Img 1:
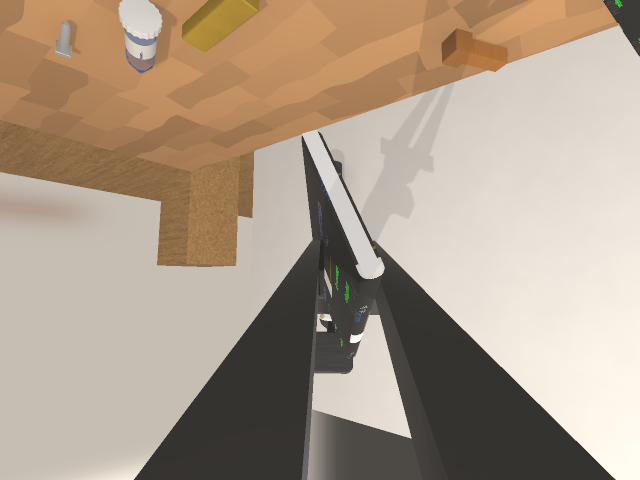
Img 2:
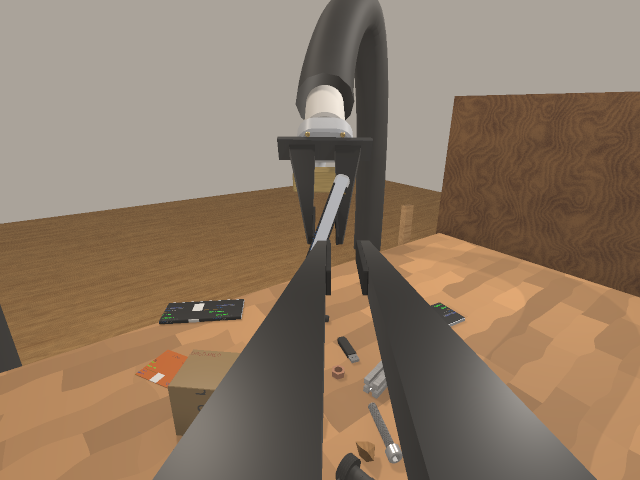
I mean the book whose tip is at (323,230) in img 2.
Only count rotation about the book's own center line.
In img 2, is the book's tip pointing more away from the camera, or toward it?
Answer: toward

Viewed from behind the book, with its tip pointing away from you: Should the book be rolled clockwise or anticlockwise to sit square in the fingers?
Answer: clockwise
